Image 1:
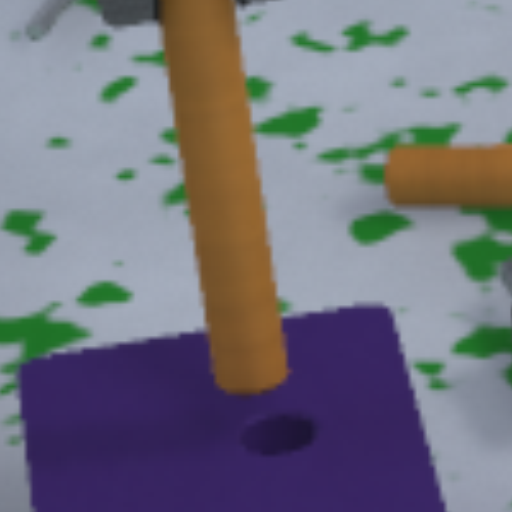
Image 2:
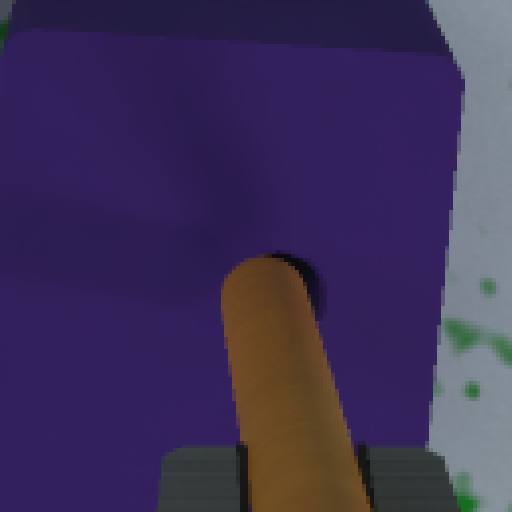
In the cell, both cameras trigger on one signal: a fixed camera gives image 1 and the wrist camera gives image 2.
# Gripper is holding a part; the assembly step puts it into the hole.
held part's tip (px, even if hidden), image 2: x=263, y=297
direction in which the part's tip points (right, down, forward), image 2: [-0.01, -0.14, 0.99]
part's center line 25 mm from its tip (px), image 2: x=282, y=382
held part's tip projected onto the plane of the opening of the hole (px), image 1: x=259, y=425
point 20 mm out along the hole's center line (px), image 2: x=290, y=385
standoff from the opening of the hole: 5 mm
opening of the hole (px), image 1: x=277, y=431
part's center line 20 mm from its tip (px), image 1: x=226, y=210
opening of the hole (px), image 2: x=277, y=296

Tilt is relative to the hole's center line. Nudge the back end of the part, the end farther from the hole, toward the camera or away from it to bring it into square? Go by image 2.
Away from it

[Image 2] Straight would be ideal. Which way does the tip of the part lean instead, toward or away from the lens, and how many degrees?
Away from the lens, 6°

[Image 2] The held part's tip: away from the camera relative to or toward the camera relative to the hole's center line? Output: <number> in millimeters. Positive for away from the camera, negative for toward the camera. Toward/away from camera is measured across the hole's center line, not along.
-2

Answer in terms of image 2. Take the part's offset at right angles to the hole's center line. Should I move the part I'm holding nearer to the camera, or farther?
I should move it farther.

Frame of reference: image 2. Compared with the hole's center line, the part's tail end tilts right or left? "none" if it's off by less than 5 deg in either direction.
none

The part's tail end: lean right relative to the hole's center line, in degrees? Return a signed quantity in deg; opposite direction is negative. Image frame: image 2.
1
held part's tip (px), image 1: x=252, y=382
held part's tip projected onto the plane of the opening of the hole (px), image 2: x=260, y=275

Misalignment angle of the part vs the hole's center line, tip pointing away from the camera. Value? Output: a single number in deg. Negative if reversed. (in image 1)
-6

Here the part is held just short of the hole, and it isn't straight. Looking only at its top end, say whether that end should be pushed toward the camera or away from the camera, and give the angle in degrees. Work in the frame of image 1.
Toward the camera, 6°

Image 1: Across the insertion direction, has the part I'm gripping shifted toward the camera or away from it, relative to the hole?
It has shifted away from the camera.

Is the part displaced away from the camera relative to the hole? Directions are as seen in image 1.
Yes
